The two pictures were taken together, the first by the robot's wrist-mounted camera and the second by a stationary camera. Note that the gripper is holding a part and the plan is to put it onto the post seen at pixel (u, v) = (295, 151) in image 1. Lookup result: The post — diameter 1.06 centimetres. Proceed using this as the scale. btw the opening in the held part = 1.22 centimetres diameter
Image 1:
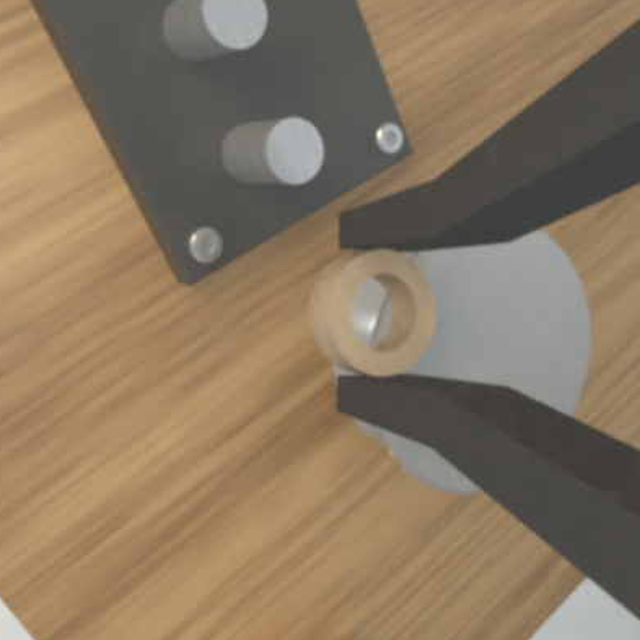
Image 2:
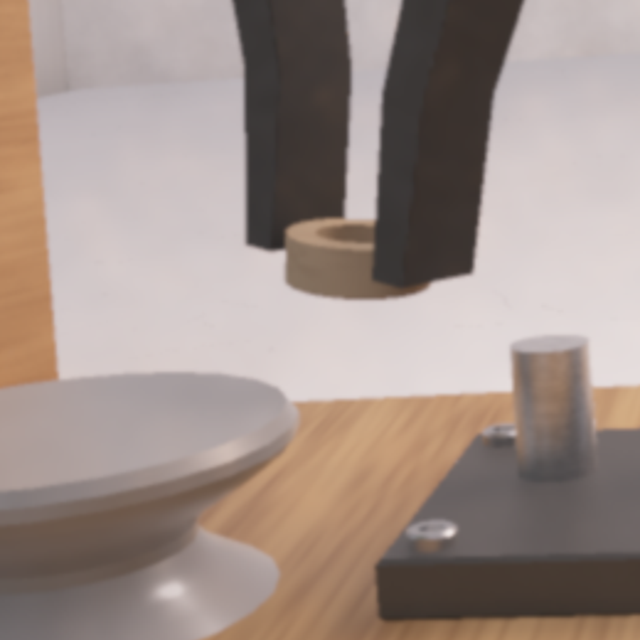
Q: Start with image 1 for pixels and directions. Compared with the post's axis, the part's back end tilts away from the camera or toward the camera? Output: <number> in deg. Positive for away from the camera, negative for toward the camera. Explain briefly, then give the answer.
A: Leading end at (361, 312)
10 mm back along its center line: (395, 312)
If it were straight, that would be at (397, 321)
The difference has a component of 2.4 px toward the camera
At about 5.28 px/mm, that's 2.4 / 5.28 = 0.5 mm
Its back end leans asin(0.5 / 10) = 3° that way, so its leading end points away from the camera
So: -3
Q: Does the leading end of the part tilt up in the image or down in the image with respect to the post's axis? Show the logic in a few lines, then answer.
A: Leading end at (361, 312)
10 mm back along its center line: (395, 312)
If it were straight, that would be at (397, 321)
The difference has a component of 8.5 px up in the image
At about 6.51 px/mm, that's 8.5 / 6.51 = 1.3 mm
Its back end leans asin(1.3 / 10) = 7° that way, so its leading end points down in the image
So: Down
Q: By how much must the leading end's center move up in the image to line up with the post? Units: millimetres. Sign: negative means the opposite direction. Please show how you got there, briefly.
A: Leading end at (361, 312), post at (295, 151)
Gap along the axis ≈ 8.3 mm
Pushed straight on, it lands at (334, 305)
Its miss has a component of 149.2 px down in the image
Scale that way ≈ 6.01 px/mm
Offset = 149.2 / 6.01 = 24.8 mm
So: 24.8
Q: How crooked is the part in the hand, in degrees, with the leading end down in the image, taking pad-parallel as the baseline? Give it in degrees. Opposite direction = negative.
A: 0
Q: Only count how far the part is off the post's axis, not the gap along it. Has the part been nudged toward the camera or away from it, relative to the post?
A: Away from it
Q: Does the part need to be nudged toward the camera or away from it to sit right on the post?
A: Toward it
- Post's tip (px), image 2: (549, 343)
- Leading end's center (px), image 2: (358, 282)
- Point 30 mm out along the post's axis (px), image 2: (533, 116)
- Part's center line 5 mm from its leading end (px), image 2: (360, 246)
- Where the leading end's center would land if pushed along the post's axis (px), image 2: (362, 343)
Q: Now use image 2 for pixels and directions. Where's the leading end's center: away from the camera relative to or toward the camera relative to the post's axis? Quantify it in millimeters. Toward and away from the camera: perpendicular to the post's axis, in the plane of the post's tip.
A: Away, 10.9 mm
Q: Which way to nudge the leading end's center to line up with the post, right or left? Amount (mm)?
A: Right, 24.8 mm
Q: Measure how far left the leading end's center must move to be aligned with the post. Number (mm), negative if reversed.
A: -24.8
